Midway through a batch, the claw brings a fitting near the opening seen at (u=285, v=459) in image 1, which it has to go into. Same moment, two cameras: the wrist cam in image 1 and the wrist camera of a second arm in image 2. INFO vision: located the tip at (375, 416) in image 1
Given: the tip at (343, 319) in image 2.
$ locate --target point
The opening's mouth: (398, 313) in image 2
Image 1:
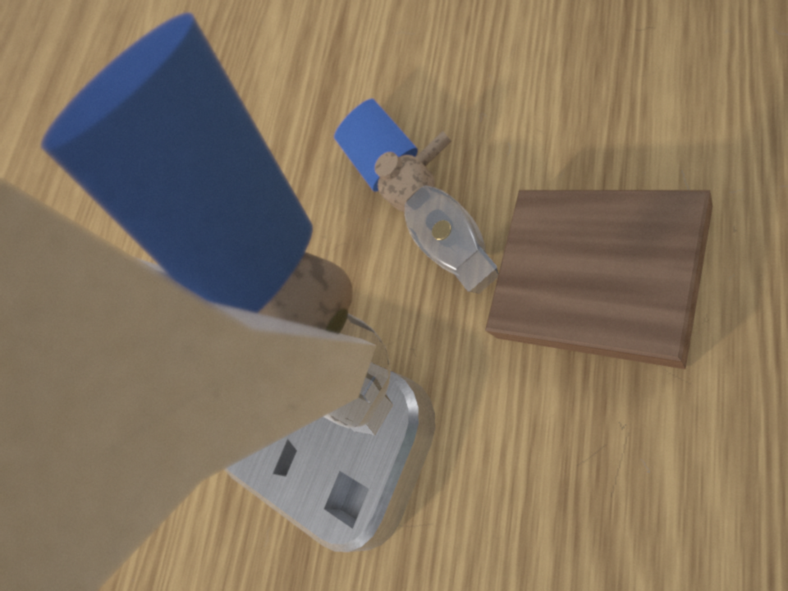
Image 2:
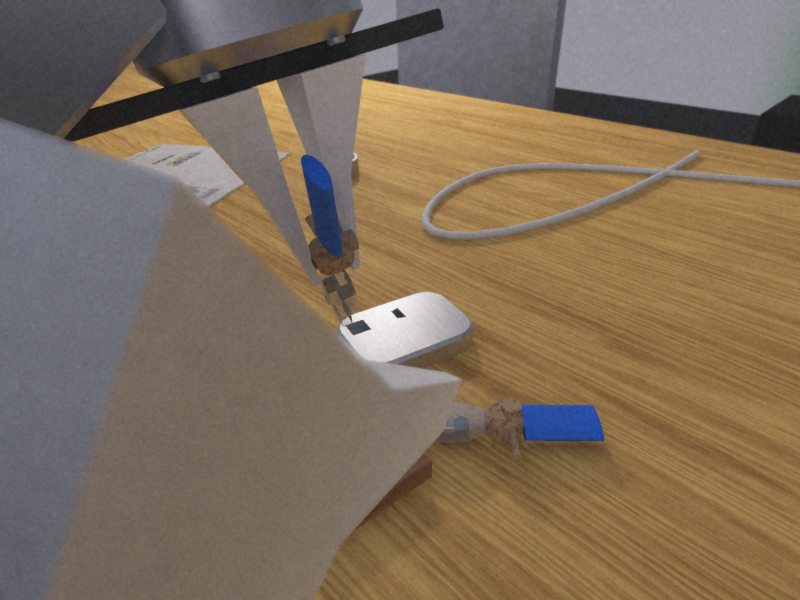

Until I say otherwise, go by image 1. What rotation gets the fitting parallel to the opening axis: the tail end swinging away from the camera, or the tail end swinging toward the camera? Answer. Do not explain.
away
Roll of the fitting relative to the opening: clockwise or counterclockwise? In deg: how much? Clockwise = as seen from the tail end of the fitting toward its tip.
0.0 degrees
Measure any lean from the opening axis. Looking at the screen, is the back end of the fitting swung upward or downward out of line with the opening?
upward
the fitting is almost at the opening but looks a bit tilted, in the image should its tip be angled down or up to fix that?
its tip should be angled up.
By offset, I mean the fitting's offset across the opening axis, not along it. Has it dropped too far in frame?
No
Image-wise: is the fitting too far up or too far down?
Too far up
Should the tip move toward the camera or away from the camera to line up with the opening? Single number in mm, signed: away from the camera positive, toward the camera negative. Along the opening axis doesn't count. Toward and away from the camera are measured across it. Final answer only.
+40.3
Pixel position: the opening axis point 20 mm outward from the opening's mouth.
(224, 452)
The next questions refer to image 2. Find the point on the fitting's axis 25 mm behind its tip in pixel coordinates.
(336, 279)
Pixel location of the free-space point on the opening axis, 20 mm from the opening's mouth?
(396, 277)
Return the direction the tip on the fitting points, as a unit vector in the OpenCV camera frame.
[0.02, 0.59, 0.81]
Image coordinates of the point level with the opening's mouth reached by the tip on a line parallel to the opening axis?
(349, 365)
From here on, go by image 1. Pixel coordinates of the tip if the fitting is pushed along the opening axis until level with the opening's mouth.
(435, 431)
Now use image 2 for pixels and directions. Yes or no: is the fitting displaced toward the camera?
Yes
